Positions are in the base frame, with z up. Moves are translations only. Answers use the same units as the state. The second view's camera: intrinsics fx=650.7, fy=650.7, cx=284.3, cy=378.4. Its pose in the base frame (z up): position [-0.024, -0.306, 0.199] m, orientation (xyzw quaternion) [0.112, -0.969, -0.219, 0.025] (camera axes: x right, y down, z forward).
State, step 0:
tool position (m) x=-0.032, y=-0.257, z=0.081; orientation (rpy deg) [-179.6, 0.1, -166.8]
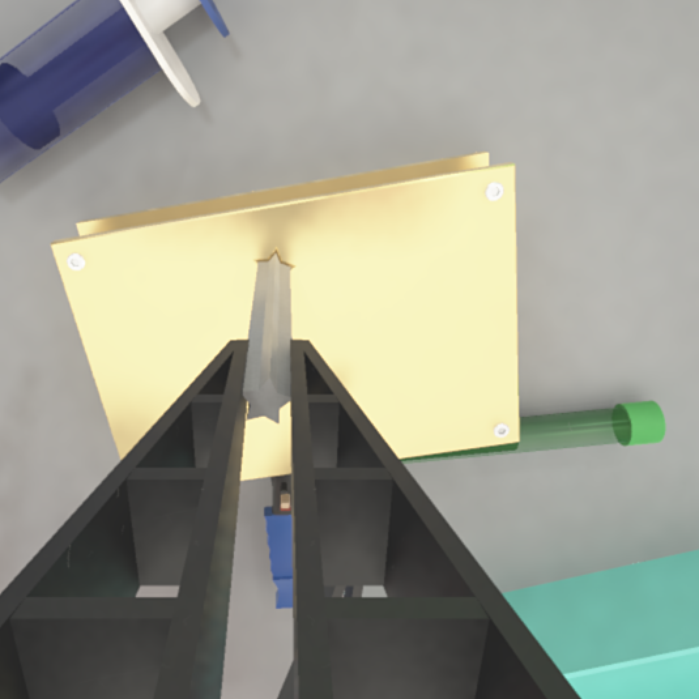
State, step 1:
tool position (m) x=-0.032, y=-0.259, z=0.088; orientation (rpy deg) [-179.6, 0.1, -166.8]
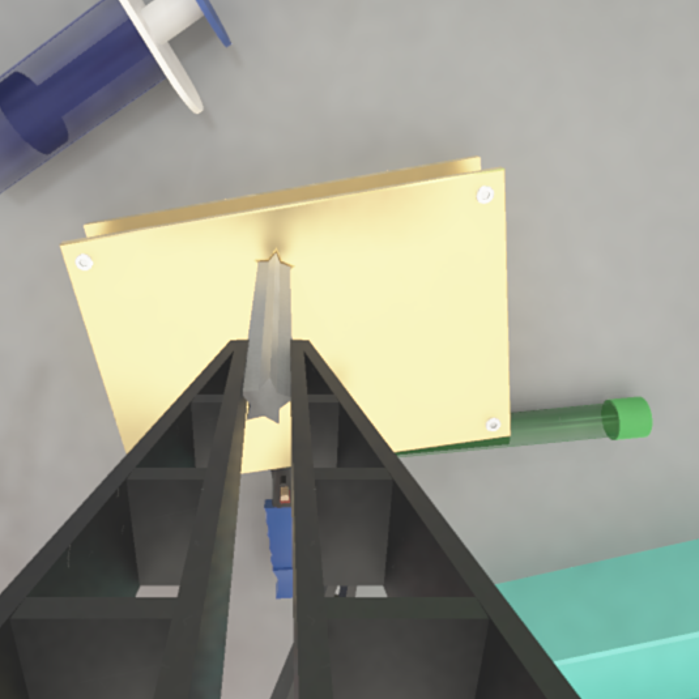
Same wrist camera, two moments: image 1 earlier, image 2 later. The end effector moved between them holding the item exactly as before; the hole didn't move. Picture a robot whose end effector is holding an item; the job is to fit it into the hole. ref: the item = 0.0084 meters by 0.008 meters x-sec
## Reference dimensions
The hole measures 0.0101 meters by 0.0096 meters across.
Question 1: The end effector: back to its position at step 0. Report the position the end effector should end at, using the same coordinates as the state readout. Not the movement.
x=-0.032, y=-0.257, z=0.081
